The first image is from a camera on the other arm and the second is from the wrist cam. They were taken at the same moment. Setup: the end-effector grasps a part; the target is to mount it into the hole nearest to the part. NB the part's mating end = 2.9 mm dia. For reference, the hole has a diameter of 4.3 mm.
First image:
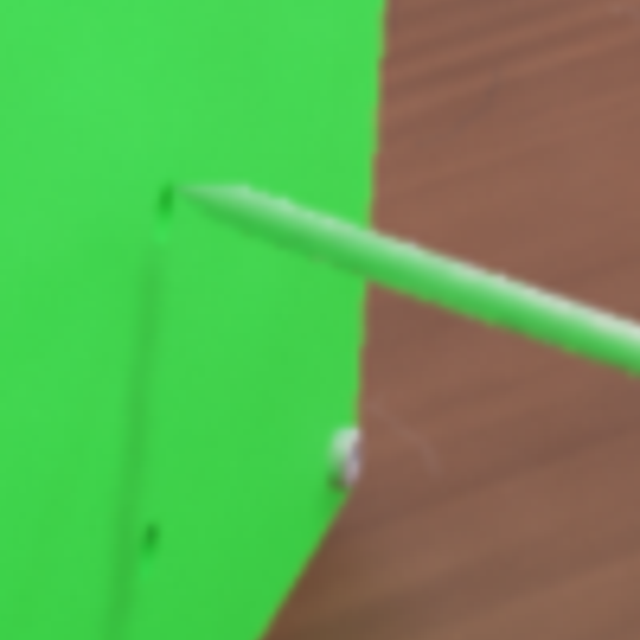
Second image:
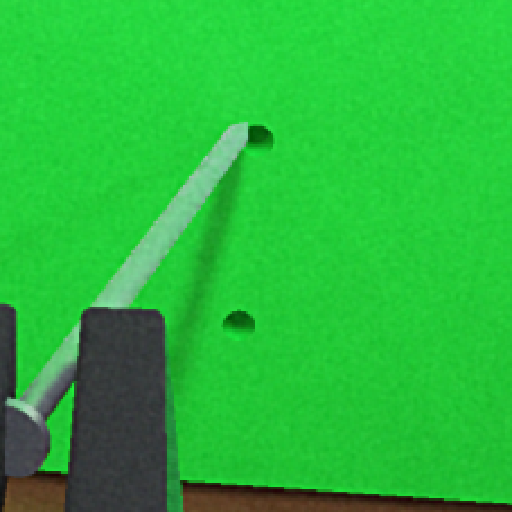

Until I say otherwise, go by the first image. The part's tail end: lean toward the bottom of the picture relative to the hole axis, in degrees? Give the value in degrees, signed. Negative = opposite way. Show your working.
Tip at [176, 187]
30 mm back along its center line: [560, 323]
If it were straight, that would be at [619, 260]
The difference has a component of 71.9 px toward the bottom of the picture
At about 15.61 px/mm, that's 71.9 / 15.61 = 4.6 mm
Its tail end leans asin(4.6 / 30) = 9° that way, so its tip points toward the top of the picture
Final answer: 9
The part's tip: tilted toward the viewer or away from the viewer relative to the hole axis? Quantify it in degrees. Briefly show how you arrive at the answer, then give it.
If it were straight, the part would be seen about 75° from end-on
It's seen about 59° from end-on
Its tail end leans 75 - 59 = 16° toward the viewer, so its tip points away from the viewer
Final answer: away, 16°
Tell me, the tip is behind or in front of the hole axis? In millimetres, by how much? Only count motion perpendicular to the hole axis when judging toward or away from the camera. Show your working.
The first image: tip at [176, 187], hole at [164, 211]
The second image: tip at [246, 123], hole at [257, 140]
Let g be the gap along the axis, d the offset away from the first image's camera, and s the offset downward in the first image
s ≈ -1.7 mm
In the first image it looks 0.5 mm out along the axis: 0.97 g + 0.25 d = 0.5
In the second image it looks -0.9 mm across the axis (right is positive): 0.76 d - 0.64 s = -0.9
Solving: g = 1.2 mm, d = -2.6 mm
Final answer: in front, 2.6 mm
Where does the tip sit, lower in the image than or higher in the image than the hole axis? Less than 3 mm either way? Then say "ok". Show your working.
Tip at [176, 187], hole at [164, 211]
Gap along the axis ≈ 1.2 mm
Pushed straight in, it lands at [158, 184]
Its miss has a component of 25.8 px toward the top of the picture
Scale that way ≈ 14.87 px/mm
Offset = 25.8 / 14.87 = 1.7 mm
Final answer: ok
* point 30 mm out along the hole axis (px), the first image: [604, 284]
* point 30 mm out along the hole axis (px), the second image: [276, 249]
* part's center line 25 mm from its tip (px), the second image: [187, 202]
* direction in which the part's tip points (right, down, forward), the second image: [0.33, -0.21, 0.92]
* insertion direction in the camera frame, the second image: [0.01, -0.23, 0.97]
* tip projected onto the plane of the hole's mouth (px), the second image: [245, 119]
